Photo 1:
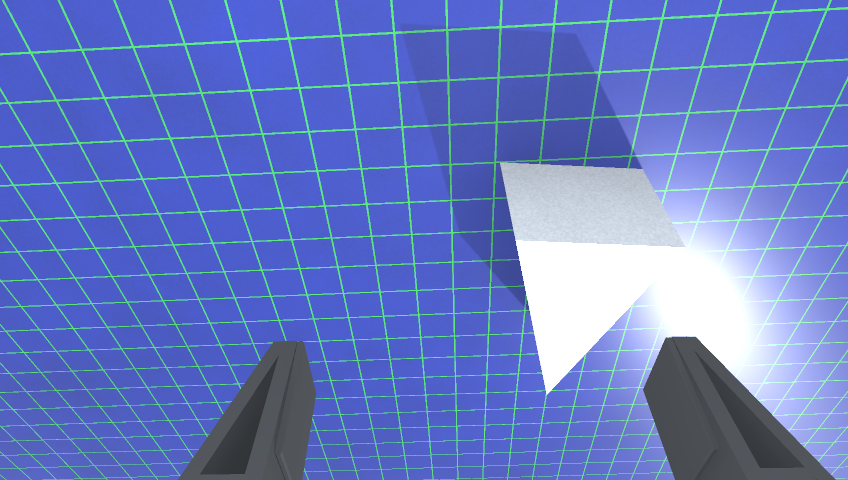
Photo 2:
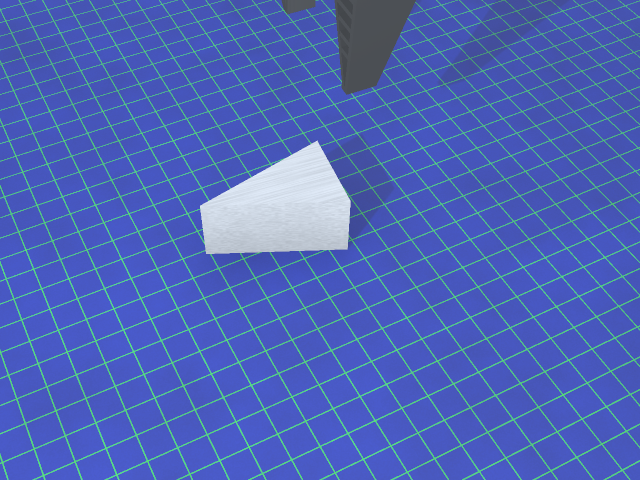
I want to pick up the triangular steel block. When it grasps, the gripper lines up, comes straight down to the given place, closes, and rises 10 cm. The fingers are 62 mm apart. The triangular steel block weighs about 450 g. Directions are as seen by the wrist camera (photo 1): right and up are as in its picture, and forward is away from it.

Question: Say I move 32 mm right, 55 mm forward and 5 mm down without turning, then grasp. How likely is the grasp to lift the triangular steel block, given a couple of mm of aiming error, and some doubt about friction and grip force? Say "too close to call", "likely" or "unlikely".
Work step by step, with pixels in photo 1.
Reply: Open fingertips: [463, 338] and [683, 336]
Their height above the table: 46 mm
Way in: clear.
Between the pads: nothing. They close 9 mm short of it.
Answer: unlikely
